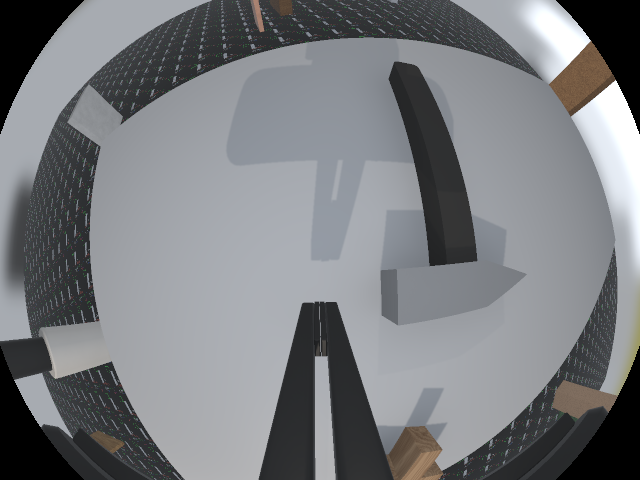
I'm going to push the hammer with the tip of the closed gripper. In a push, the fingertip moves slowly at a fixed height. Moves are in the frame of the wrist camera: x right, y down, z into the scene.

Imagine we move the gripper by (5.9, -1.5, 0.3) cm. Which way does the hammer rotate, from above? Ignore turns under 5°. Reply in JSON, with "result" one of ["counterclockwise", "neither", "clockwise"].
{"result": "neither"}
